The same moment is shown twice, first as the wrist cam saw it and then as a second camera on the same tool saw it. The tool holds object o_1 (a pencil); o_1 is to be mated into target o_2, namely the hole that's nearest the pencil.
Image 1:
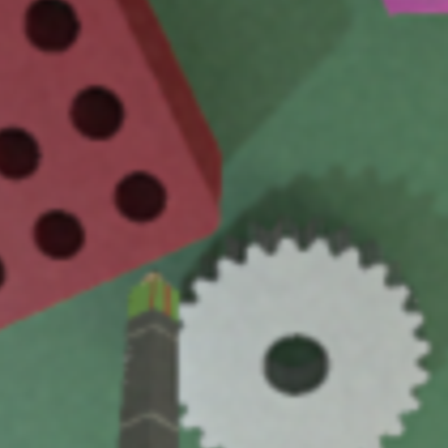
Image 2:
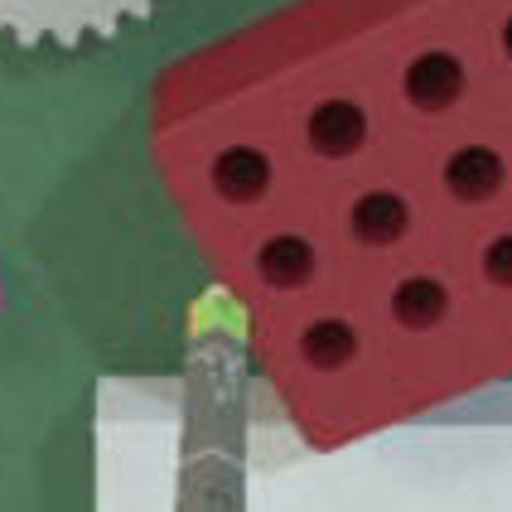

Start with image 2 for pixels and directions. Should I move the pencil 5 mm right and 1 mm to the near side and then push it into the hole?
No. Tilt the pencil's back end 2° right, pivoting on its leading end. Then make that move, and guide it straight in.

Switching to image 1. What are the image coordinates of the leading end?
(154, 273)

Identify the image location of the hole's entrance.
(140, 197)

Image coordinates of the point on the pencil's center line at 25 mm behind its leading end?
(152, 342)

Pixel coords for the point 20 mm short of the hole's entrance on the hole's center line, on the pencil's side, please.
(132, 235)

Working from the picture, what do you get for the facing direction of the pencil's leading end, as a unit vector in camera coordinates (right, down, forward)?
[-0.02, -0.51, 0.86]

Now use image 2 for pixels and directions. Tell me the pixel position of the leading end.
(218, 285)

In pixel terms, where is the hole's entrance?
(241, 175)

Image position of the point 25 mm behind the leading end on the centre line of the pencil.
(215, 365)

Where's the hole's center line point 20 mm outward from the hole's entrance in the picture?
(246, 223)

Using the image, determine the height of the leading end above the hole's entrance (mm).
40 mm

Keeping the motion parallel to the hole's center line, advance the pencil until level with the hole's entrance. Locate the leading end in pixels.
(211, 182)

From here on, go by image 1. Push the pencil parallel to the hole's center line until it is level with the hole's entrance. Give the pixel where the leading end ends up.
(166, 191)
